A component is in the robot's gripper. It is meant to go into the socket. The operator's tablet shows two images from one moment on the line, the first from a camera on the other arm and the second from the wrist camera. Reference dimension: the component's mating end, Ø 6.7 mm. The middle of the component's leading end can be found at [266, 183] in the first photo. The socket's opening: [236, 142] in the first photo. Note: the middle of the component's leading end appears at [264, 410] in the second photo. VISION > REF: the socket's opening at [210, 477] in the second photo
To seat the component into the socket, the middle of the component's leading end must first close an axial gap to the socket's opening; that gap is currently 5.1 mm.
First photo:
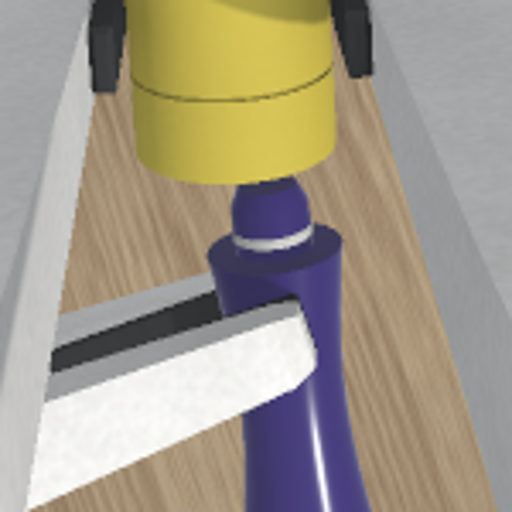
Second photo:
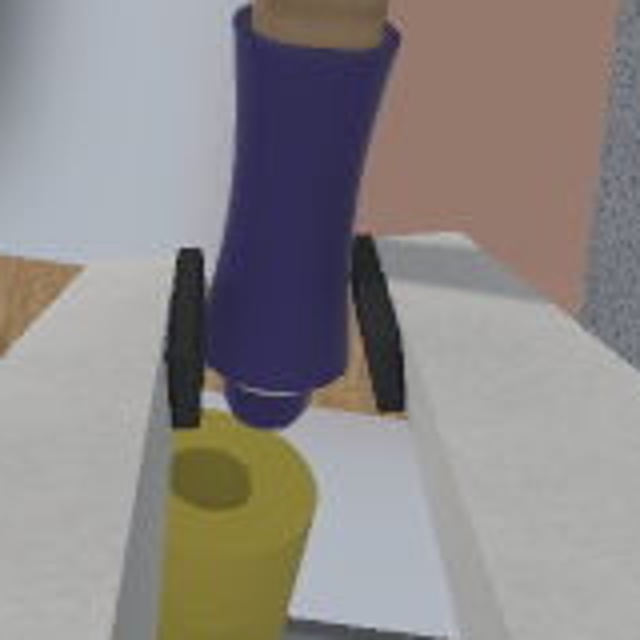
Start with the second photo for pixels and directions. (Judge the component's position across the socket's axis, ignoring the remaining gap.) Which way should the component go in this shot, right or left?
It should go left.
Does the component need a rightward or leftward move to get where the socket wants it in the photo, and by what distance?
Leftward, 2.7 mm
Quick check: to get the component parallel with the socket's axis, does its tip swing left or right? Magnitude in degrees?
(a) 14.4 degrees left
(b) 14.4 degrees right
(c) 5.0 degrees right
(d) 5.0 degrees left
d
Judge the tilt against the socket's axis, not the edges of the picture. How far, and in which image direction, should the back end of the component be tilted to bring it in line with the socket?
5.0° to the right
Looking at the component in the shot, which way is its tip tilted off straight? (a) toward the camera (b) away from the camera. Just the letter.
a
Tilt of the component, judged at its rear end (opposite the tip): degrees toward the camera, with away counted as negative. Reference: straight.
-3.0°
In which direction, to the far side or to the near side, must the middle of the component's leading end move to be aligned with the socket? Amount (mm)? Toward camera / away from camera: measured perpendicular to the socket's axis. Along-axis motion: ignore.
2.7 mm to the near side
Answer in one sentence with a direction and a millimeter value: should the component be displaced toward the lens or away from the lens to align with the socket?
It should be displaced 2.7 mm toward the lens.
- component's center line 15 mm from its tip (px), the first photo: [287, 354]
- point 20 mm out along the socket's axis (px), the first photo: [249, 368]
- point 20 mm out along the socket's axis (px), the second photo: [262, 256]
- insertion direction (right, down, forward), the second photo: [-0.20, 0.88, 0.44]
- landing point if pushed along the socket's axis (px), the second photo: [251, 463]
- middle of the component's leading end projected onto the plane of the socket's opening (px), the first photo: [263, 126]
